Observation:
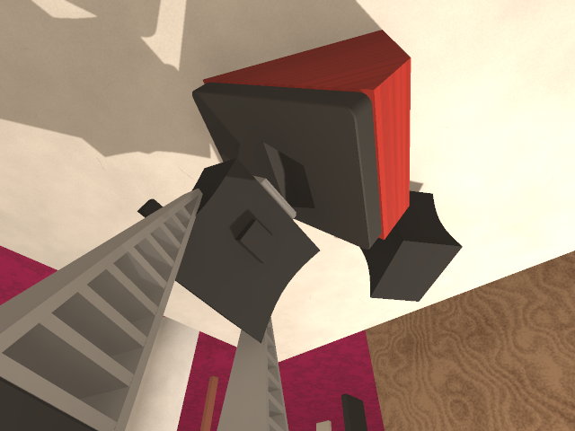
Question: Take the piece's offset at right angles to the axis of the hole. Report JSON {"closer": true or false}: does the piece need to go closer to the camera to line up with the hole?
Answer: {"closer": true}
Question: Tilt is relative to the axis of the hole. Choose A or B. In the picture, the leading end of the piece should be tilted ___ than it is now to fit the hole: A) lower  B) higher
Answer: A
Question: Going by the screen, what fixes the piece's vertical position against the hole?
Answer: Bring it lower
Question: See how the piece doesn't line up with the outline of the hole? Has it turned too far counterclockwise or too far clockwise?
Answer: counterclockwise
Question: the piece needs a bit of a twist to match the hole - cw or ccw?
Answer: cw
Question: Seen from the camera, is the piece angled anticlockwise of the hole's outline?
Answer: Yes
